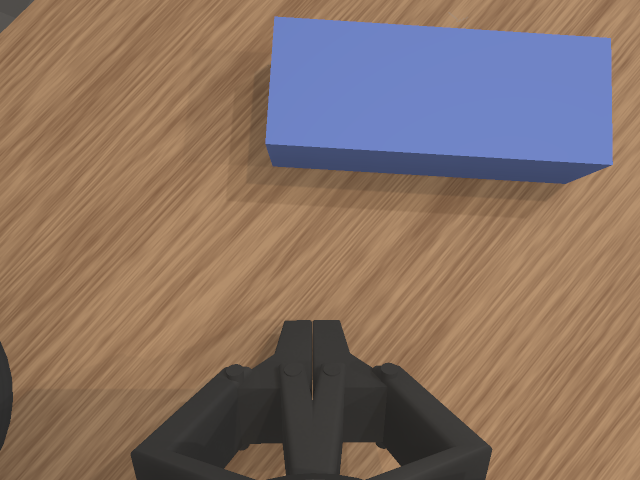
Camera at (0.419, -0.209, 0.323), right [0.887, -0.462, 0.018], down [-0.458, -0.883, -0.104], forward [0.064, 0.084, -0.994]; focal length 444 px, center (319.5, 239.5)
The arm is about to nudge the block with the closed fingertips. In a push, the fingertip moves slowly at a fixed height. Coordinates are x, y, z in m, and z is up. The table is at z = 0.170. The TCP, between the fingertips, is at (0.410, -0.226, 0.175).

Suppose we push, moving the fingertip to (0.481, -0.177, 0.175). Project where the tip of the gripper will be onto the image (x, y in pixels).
(426, 121)

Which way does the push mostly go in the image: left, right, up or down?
up

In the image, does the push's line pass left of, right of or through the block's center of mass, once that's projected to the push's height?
Through it

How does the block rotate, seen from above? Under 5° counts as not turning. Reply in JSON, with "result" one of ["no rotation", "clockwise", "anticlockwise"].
{"result": "no rotation"}
